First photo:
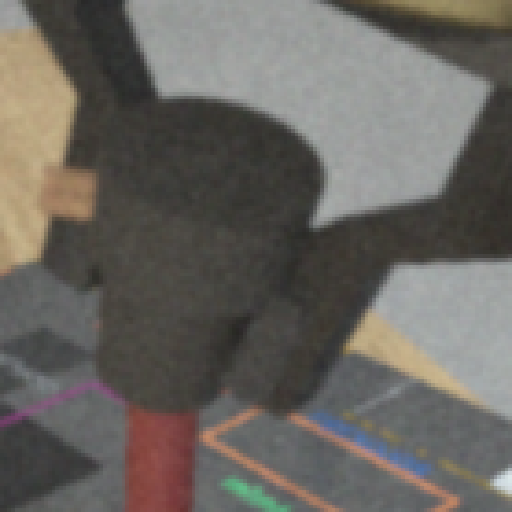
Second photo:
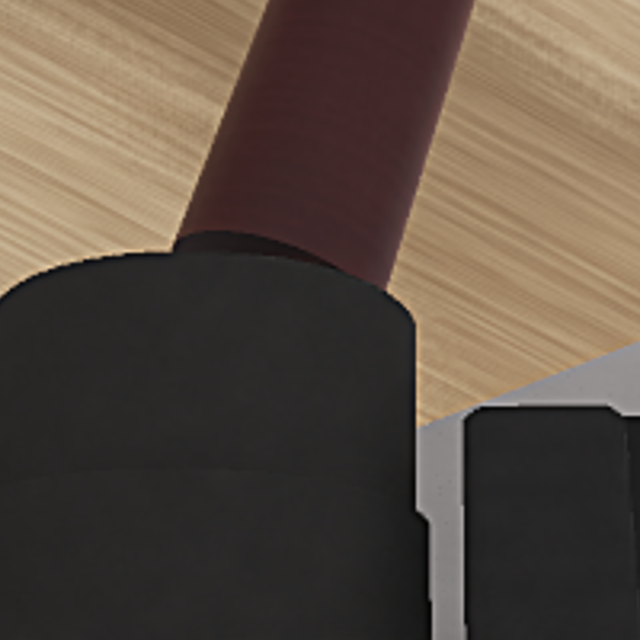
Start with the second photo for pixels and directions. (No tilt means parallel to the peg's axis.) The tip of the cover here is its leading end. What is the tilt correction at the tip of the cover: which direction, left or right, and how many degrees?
Right, 17°
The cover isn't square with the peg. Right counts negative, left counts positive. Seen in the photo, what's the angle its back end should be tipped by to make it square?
17°
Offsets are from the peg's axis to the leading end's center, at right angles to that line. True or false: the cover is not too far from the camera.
True
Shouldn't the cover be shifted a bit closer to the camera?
No
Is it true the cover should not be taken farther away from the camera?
No
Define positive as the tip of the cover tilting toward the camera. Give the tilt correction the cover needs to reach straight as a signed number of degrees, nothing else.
-2
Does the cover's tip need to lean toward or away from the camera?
It needs to lean away from the camera.
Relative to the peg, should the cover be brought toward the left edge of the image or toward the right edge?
It should be brought toward the right edge.
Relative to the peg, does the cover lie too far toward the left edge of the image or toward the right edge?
It lies too far toward the left edge.
